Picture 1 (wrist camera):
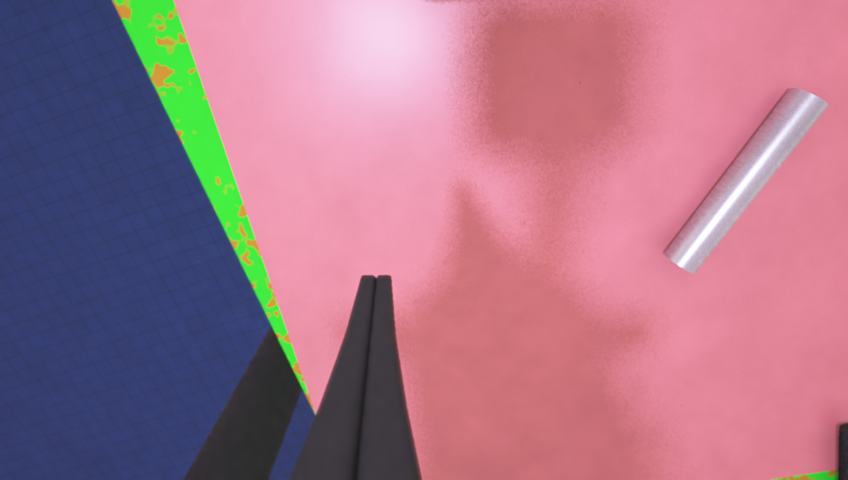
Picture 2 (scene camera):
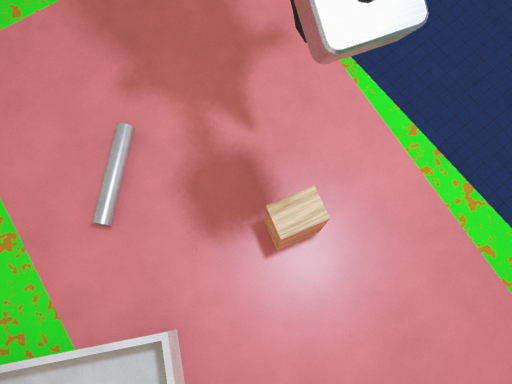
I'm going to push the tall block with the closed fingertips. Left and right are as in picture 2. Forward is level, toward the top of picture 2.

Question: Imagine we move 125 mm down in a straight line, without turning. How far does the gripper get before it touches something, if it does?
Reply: All the way
